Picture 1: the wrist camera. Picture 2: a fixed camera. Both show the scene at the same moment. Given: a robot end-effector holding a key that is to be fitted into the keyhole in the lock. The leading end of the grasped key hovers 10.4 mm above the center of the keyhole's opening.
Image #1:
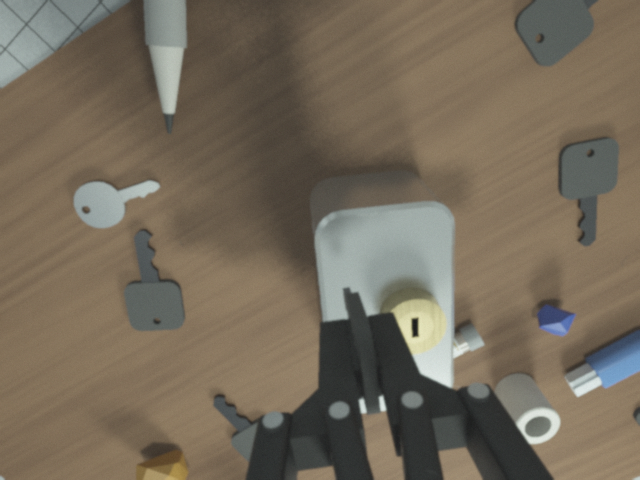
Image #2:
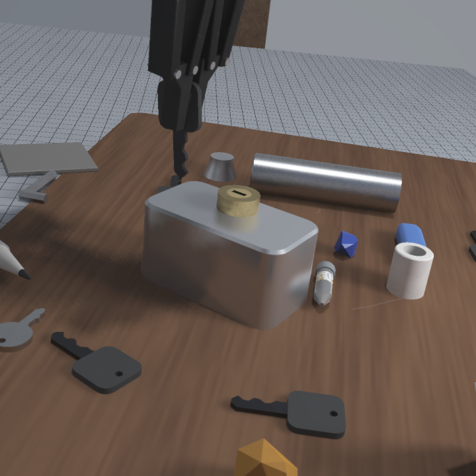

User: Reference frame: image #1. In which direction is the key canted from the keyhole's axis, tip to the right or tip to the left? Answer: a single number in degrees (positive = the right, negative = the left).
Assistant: -2
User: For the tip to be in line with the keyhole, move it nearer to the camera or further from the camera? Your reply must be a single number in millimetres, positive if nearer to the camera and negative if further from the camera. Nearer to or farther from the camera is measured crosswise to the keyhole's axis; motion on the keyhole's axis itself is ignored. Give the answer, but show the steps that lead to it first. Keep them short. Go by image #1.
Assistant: Image #1: tip at (346, 295), keyhole at (415, 327)
Image #2: tip at (181, 176), keyhole at (239, 193)
Let g be the gap along the axis, d the offset away from image #1's camera, and s the offset to the right in image #1
s ≈ -20.4 mm
In image #1 it looks -19.2 mm out along the axis: 0.58 g + 0.81 d + 0.07 s = -19.2
In image #2 it looks 5.6 mm out along the axis: 0.92 g - 0.11 d + 0.36 s = 5.6
Solving: g = 10.5 mm, d = -29.5 mm
Final answer: -29.5
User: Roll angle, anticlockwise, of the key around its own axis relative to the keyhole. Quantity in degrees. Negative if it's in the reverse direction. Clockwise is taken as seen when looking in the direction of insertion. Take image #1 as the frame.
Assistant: 2
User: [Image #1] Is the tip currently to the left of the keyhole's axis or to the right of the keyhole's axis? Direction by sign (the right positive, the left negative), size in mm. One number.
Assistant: -20.4
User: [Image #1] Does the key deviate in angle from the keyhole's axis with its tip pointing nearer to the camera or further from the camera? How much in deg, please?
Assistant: 7° further
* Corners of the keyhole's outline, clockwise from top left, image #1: (410, 317), (418, 316), (419, 337), (411, 338)
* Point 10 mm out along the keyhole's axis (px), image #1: (421, 342)
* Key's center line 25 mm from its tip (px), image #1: (355, 325)
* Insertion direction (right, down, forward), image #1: [-0.07, -0.37, 0.93]
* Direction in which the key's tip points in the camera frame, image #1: [-0.06, -0.25, 0.97]
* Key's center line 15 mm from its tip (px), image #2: (180, 151)
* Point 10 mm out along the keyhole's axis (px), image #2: (240, 177)
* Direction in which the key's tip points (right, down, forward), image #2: [0.00, 0.93, 0.37]
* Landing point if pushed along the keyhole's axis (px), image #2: (180, 193)
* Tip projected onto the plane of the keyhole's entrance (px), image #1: (343, 282)
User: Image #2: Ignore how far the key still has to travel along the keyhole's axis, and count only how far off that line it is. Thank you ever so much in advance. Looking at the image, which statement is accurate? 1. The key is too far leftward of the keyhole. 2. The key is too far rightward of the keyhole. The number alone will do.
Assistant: 1
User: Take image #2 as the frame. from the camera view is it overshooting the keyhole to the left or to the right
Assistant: to the left
